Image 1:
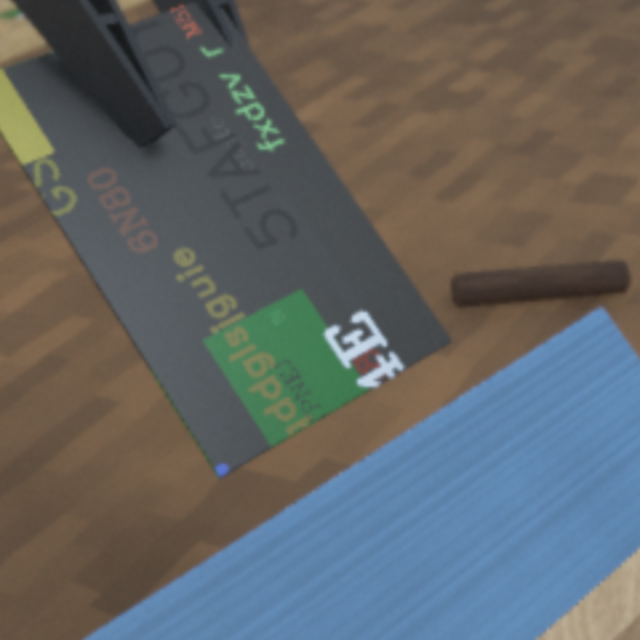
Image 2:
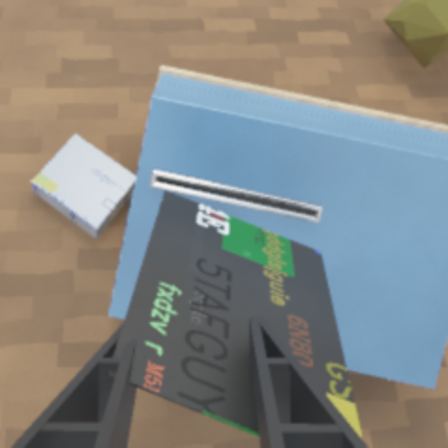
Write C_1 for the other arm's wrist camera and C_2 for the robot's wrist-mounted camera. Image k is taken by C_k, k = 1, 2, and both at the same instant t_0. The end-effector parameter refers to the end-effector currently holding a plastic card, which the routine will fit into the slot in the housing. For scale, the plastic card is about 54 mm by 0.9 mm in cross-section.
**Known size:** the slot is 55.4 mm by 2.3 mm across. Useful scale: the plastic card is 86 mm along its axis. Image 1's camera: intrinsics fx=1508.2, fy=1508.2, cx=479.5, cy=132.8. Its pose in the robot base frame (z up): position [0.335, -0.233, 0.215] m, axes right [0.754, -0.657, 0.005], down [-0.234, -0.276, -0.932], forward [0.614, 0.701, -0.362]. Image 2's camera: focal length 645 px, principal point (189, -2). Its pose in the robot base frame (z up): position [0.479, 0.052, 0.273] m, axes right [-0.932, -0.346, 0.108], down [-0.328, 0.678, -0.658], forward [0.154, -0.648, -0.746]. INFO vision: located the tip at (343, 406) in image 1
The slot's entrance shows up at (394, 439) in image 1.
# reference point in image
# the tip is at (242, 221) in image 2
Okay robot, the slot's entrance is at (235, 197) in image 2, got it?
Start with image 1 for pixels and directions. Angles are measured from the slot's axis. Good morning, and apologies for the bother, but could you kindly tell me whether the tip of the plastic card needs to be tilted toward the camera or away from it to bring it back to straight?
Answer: Away
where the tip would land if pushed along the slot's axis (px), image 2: (241, 208)
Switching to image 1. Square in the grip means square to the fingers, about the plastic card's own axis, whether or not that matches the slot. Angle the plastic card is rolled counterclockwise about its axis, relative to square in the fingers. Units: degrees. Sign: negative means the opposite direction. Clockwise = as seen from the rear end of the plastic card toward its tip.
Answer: -21
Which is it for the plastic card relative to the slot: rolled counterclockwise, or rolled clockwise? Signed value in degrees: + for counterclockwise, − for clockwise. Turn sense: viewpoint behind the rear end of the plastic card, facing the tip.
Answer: -9
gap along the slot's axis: 10.2 mm
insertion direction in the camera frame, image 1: [0.57, 0.80, -0.19]
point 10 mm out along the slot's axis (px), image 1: (362, 393)
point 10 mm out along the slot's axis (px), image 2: (236, 209)
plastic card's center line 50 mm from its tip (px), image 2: (240, 314)
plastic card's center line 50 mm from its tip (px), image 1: (195, 184)
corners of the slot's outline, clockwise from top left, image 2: (156, 176), (316, 211), (315, 217), (155, 183)
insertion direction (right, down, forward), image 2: [0.06, -0.09, 0.99]
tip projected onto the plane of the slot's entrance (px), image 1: (375, 453)
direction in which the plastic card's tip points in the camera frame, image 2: [0.09, -0.12, 0.99]
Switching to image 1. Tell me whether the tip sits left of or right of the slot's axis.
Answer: left
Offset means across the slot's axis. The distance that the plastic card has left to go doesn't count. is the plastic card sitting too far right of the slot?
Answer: no
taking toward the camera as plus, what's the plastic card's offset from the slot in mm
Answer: -1.0 mm
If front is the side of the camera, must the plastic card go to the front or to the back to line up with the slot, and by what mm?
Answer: To the front, 1.0 mm.
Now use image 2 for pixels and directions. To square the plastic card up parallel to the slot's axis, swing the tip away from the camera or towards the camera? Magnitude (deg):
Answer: away, 1°
